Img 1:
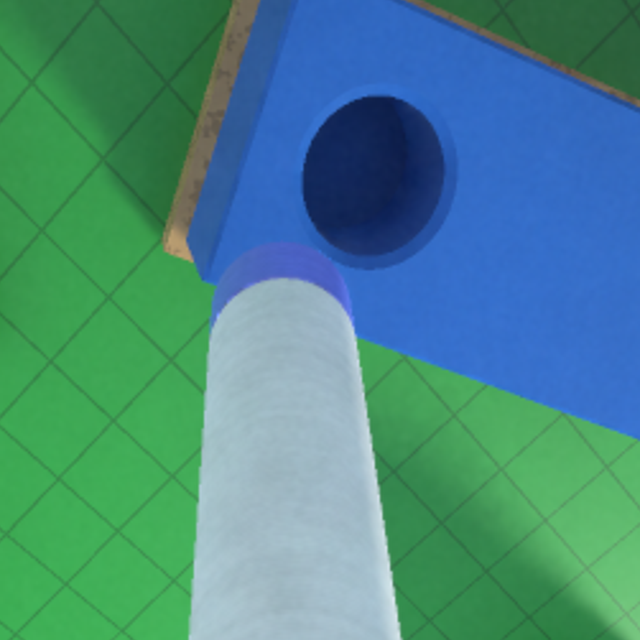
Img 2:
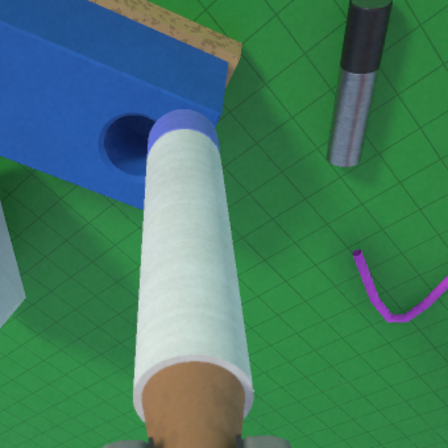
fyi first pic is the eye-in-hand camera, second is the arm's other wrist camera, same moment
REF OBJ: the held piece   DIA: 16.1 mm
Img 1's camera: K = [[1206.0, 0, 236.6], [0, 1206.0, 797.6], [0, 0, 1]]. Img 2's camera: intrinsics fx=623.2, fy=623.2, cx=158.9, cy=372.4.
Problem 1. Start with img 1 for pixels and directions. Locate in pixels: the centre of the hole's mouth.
(375,180)
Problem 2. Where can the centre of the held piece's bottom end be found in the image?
(280,311)
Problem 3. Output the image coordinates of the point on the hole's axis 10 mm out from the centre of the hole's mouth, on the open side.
(393,192)
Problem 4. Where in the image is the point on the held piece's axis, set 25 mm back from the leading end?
(284,407)
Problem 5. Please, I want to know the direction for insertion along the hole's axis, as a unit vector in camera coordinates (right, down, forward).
[-0.11, -0.56, 0.82]
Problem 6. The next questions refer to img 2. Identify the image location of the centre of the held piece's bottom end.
(182,143)
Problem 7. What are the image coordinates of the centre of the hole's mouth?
(136,149)
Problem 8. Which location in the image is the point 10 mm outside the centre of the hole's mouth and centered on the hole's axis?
(130,172)
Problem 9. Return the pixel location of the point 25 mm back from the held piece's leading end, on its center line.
(184,194)
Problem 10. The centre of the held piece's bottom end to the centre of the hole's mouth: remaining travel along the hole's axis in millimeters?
14 mm
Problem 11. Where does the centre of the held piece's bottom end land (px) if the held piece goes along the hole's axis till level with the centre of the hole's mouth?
(189,110)
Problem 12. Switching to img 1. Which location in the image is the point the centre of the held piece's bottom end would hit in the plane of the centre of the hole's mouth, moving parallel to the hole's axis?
(264,284)
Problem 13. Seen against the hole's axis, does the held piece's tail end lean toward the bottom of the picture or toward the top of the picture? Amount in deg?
9 deg down
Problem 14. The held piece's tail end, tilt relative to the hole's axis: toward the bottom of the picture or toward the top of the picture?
Down
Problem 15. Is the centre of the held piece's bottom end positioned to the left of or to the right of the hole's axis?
Left
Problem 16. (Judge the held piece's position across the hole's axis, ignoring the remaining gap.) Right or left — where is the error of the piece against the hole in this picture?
Left
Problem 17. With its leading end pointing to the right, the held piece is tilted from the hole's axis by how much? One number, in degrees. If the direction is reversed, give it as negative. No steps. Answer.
7
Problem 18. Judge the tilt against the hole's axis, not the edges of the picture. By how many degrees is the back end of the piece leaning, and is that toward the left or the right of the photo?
7°, toward the left.
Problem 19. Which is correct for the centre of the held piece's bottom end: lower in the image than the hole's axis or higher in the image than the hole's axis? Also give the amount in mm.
12 mm lower
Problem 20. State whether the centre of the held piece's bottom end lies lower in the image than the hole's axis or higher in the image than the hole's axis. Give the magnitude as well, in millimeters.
12 mm lower
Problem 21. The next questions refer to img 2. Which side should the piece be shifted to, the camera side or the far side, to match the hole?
The far side, 14 mm.
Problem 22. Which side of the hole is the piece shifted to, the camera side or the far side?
The camera side, 14 mm.
